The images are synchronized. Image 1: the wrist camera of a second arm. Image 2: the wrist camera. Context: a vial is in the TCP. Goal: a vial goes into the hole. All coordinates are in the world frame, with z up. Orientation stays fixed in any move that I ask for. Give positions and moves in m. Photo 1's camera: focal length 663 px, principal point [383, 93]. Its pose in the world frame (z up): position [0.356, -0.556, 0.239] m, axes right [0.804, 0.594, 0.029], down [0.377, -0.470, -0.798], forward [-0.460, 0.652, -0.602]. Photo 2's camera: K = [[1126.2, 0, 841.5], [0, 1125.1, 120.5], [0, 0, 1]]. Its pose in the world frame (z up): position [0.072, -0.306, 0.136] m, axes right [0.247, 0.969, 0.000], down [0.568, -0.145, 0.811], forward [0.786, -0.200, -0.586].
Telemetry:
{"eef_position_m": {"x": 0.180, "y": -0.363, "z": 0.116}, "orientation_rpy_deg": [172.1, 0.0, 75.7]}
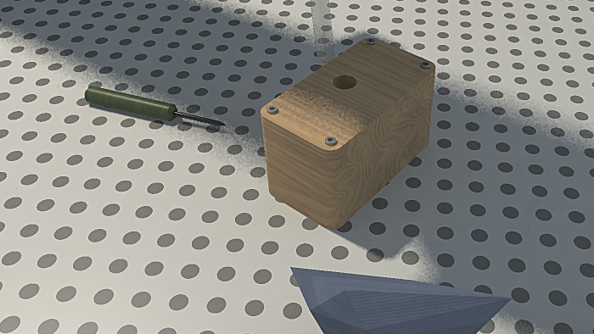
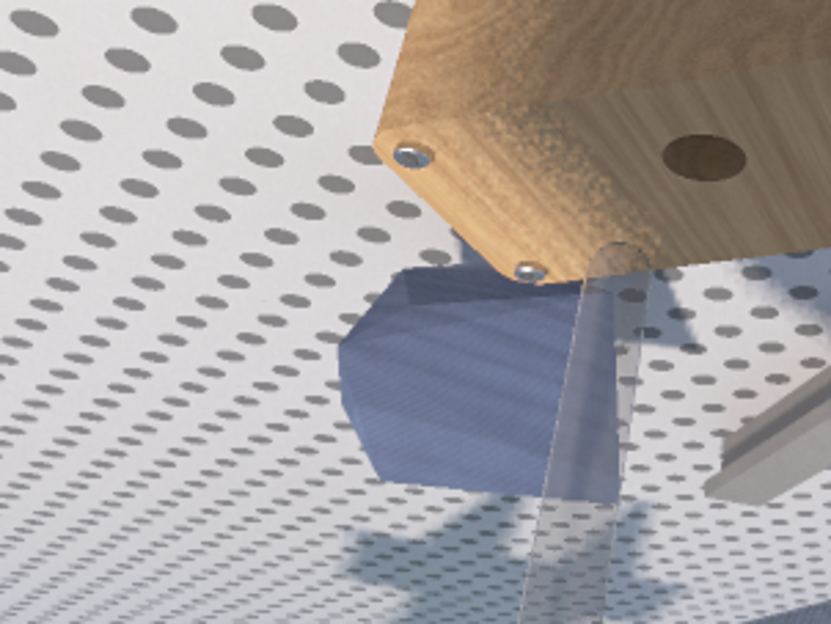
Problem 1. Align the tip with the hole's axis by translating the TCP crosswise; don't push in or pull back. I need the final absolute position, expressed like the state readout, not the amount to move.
{"x": 0.184, "y": -0.354, "z": 0.116}
